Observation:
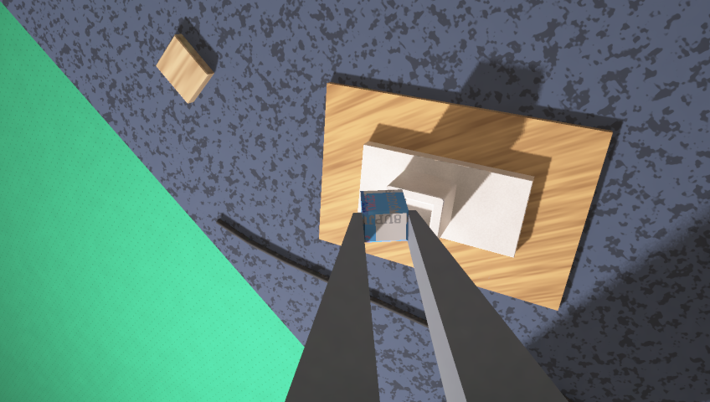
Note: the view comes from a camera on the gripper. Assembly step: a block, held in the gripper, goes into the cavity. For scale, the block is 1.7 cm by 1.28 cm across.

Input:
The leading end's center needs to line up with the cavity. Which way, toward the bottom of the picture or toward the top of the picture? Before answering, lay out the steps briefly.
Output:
Leading end at (381, 203), cavity at (411, 214)
Gap along the axis ≈ 32.6 mm
Pushed straight in, it lands at (407, 178)
Its miss has a component of 35.3 px toward the top of the picture
Scale that way ≈ 1.96 px/mm
Offset = 35.3 / 1.96 = 18.0 mm
=> Down
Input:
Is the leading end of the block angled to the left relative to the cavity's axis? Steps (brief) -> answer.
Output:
Leading end at (381, 203)
20 mm back along its center line: (385, 225)
If it were straight, that would be at (361, 222)
The difference has a component of 22.0 px to the right
At about 2.51 px/mm, that's 22.0 / 2.51 = 8.8 mm
Its back end leans asin(8.8 / 20) = 26° that way, so its leading end points to the left
=> Yes
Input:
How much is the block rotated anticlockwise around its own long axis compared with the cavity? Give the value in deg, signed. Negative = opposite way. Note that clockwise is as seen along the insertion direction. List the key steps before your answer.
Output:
Across its leading end, its midline runs from (362, 204) to (399, 202)
Matched to the cavity, that would run from (362, 202) to (399, 204)
So it's rolled about 7° anticlockwise
=> 7
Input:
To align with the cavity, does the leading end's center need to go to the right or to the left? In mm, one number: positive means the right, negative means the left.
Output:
3.1
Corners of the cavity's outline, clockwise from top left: (395, 196), (432, 206), (428, 232), (392, 223)
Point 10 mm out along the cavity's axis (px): (404, 223)
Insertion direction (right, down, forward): [0.41, -0.36, 0.84]
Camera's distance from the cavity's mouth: 23.6 cm
